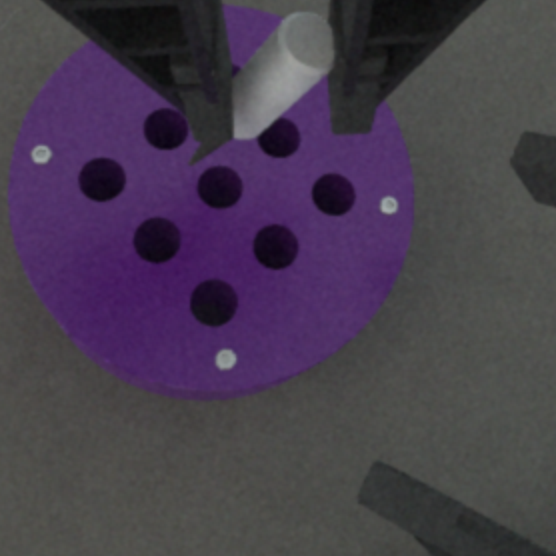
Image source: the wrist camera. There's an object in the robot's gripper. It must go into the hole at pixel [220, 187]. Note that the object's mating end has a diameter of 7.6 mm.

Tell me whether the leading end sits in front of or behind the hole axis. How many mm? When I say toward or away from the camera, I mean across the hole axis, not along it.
behind, 3.6 mm

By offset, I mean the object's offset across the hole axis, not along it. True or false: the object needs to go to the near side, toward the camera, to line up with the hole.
True

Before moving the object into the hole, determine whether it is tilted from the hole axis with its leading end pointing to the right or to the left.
left

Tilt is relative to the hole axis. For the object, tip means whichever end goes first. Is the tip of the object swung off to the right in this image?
No.

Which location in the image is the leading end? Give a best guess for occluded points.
[190, 163]

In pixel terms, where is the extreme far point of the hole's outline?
[223, 165]

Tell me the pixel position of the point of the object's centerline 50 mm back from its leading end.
[255, 97]

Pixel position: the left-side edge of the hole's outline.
[197, 183]

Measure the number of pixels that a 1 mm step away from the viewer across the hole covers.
3.5

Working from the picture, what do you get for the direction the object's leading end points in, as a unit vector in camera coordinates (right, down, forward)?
[-0.39, 0.29, 0.87]

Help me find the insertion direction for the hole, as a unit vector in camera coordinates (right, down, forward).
[-0.15, 0.33, 0.93]

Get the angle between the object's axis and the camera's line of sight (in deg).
23°

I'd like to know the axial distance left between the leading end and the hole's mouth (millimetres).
5.2 mm

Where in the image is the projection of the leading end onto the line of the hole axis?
[221, 181]

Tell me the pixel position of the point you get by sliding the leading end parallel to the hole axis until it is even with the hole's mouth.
[190, 169]
